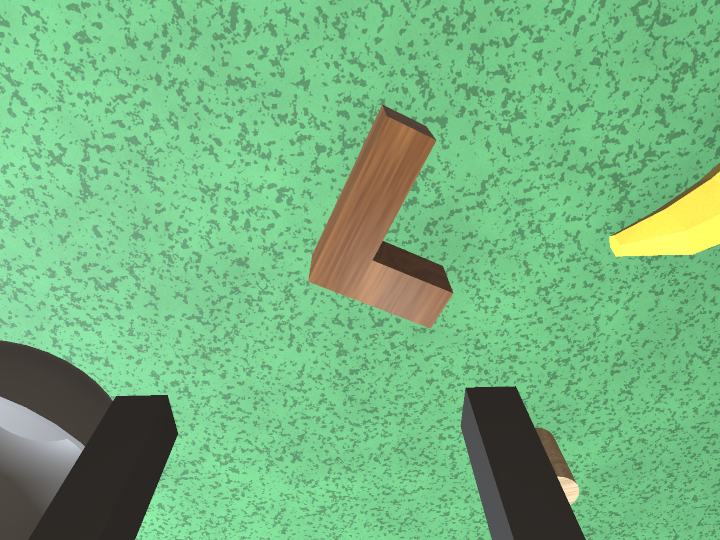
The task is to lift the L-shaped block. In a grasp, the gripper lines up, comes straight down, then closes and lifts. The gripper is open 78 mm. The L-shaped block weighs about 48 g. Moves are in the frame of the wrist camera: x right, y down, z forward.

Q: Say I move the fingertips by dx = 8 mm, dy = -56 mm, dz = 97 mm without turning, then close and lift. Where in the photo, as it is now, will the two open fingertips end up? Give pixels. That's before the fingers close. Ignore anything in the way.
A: [270, 232] and [434, 229]

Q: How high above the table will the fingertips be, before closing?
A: 14 mm

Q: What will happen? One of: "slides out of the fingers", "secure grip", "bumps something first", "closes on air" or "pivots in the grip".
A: secure grip
